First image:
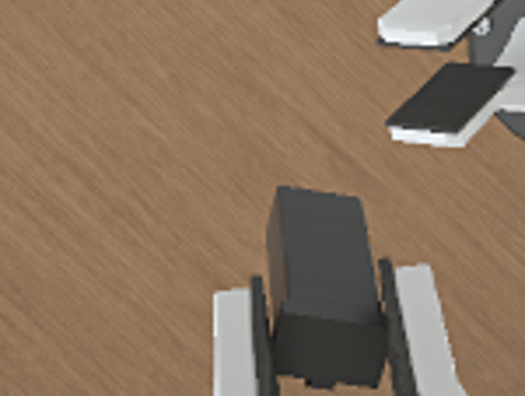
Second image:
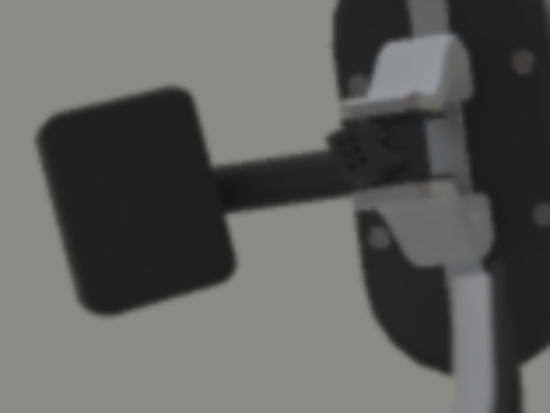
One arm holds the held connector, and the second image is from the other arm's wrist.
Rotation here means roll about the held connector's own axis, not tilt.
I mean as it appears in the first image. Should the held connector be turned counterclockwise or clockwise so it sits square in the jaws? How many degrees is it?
19 degrees counterclockwise
